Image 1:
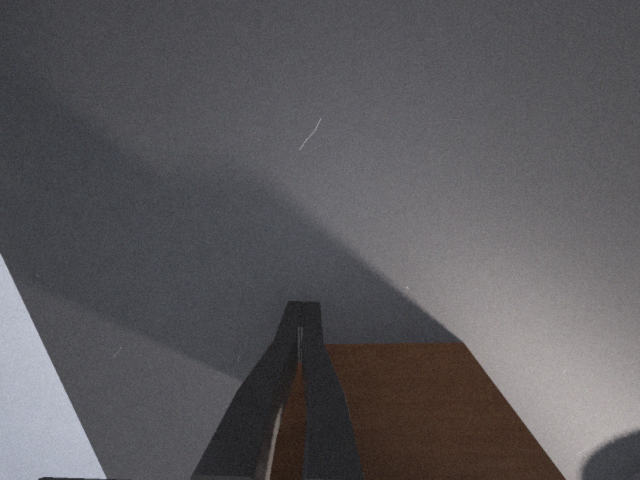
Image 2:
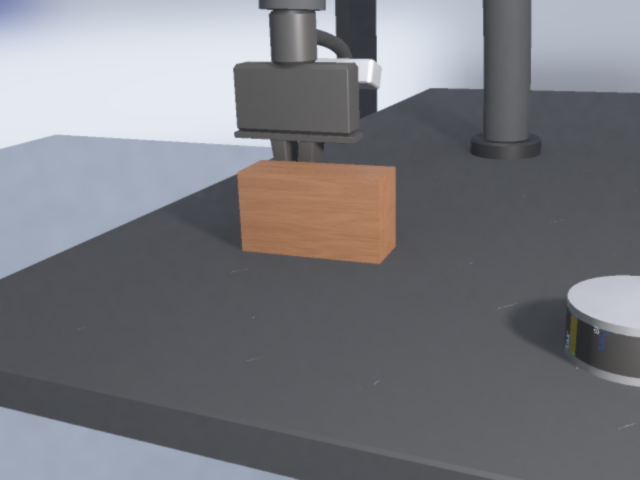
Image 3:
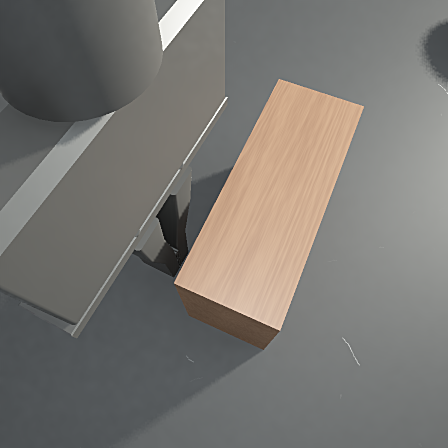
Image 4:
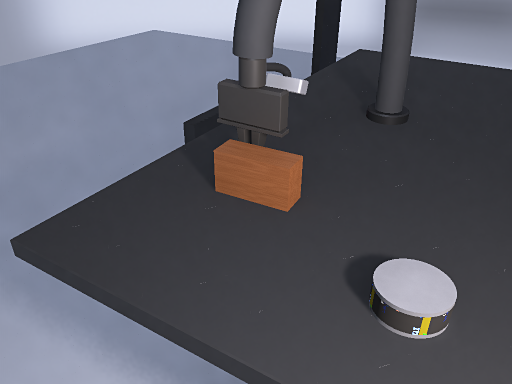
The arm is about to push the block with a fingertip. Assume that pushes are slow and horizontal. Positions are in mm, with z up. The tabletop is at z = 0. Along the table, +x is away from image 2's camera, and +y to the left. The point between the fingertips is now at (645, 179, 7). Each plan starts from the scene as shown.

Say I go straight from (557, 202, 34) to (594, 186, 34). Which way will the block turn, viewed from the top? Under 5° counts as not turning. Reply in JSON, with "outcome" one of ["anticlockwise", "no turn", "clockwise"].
{"outcome": "clockwise"}

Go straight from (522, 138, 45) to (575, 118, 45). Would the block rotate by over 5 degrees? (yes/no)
yes

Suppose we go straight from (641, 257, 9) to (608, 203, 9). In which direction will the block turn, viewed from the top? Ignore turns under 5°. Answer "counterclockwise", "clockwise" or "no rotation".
no rotation
